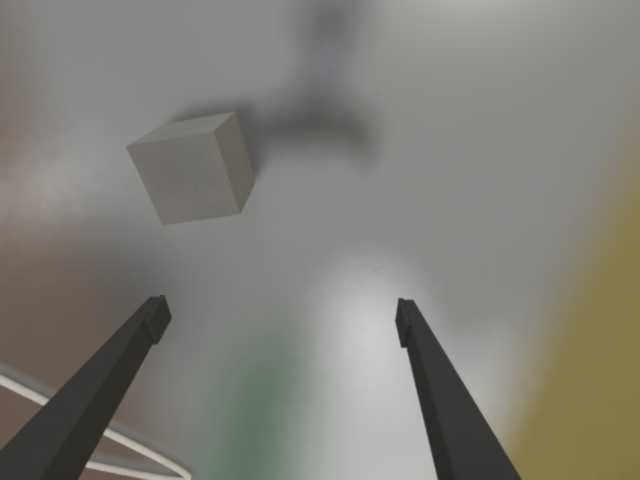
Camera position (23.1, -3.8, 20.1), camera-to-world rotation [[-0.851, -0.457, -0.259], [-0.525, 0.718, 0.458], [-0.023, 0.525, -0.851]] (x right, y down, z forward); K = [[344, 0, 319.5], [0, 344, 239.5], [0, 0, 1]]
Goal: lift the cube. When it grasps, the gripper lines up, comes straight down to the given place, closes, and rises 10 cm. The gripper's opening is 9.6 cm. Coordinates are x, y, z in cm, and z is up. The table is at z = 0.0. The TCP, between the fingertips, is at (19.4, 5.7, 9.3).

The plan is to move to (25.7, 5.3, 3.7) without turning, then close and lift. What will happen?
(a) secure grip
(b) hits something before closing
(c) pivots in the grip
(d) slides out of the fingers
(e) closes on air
a

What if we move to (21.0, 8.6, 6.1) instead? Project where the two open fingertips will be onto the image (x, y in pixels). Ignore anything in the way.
(146, 286) and (327, 288)

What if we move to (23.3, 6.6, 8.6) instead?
(79, 269) and (305, 271)

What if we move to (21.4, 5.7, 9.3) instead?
(122, 286) and (357, 289)

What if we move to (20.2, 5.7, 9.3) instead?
(150, 298) and (380, 301)

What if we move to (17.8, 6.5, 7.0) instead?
(212, 296) and (403, 298)

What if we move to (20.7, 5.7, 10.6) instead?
(122, 314) and (373, 317)

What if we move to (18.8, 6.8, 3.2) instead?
(213, 251) and (375, 253)

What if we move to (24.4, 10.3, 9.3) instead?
(28, 326) and (241, 328)
